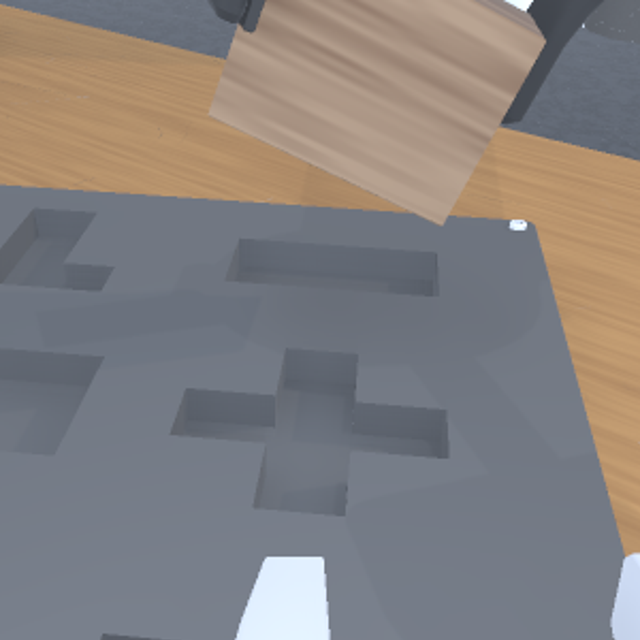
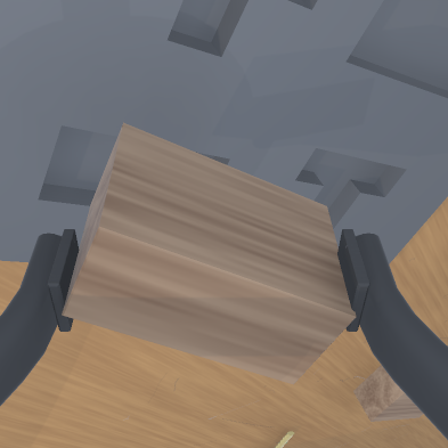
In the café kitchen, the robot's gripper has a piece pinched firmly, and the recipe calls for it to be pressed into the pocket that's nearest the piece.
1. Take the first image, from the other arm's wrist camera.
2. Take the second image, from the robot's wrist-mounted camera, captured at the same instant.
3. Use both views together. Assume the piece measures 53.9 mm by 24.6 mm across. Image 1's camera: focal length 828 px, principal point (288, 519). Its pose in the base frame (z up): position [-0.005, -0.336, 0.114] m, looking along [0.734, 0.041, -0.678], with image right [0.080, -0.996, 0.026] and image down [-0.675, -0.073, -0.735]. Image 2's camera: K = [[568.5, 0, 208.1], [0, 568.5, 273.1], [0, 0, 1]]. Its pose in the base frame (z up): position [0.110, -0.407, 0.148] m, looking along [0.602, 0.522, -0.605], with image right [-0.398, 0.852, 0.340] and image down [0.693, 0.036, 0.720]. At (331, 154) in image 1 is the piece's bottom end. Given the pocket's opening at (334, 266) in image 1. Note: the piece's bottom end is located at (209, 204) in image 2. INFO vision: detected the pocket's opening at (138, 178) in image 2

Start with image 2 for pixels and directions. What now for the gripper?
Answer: Tilt the piece's back end 17° right and 14° to the far side, pivoting on its leading end. Shift the piece 14.7 mm left and 13.5 mm to the far side. Then guide it straight in.
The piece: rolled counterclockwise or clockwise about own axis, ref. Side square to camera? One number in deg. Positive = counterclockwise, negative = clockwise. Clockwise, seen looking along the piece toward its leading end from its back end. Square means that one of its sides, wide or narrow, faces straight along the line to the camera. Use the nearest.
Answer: -25
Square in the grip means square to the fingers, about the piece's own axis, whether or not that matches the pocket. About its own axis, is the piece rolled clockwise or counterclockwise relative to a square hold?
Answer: clockwise
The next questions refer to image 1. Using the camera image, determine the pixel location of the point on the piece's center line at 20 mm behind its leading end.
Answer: (372, 62)
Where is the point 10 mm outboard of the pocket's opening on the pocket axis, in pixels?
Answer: (336, 229)
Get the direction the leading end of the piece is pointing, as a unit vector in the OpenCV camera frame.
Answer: [-0.39, 0.67, 0.63]
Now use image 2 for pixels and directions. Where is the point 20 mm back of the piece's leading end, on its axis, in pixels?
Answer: (209, 256)
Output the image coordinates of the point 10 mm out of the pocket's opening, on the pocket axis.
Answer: (147, 199)
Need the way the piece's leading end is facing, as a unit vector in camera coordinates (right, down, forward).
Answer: [0.00, -0.67, 0.74]
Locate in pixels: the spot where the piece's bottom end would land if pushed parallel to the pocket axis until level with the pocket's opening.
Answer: (167, 125)
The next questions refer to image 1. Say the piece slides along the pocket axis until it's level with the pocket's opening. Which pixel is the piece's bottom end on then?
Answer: (322, 301)
